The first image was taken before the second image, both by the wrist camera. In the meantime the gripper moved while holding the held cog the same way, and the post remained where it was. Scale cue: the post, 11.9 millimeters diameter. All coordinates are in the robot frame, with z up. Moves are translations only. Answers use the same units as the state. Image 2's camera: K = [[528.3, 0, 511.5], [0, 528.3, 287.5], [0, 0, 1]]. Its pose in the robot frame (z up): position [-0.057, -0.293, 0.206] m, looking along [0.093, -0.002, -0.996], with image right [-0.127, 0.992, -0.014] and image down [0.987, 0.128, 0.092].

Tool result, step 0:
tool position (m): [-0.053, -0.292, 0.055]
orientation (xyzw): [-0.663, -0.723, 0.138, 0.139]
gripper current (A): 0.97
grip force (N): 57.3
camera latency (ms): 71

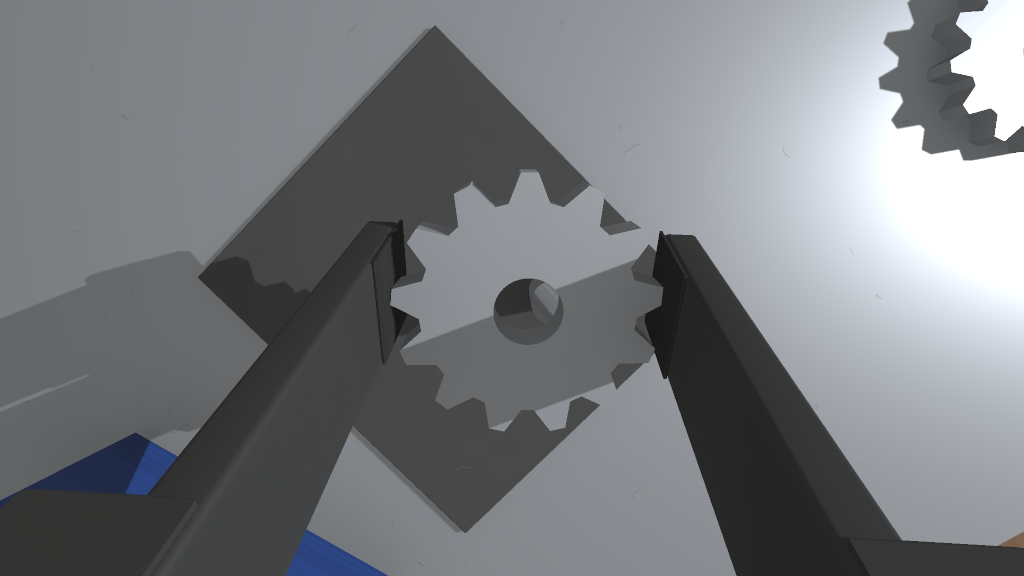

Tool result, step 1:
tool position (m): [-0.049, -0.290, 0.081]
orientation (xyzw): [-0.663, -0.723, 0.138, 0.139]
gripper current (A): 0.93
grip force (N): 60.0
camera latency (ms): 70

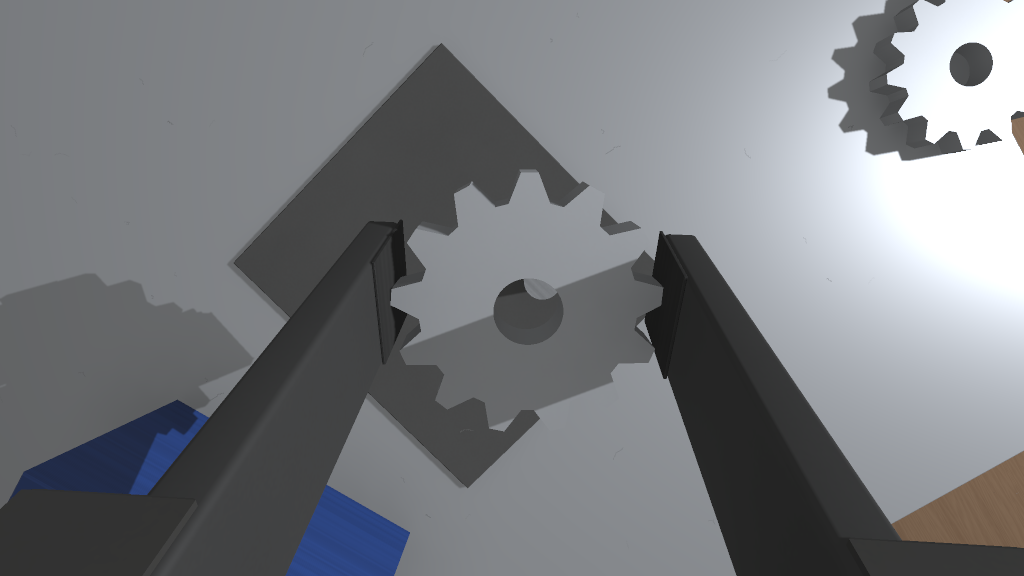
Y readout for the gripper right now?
-0.290 m

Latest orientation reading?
[-0.663, -0.723, 0.138, 0.139]

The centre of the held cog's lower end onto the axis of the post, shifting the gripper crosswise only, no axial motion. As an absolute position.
[-0.050, -0.284, 0.081]

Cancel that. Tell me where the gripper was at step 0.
[-0.053, -0.292, 0.055]
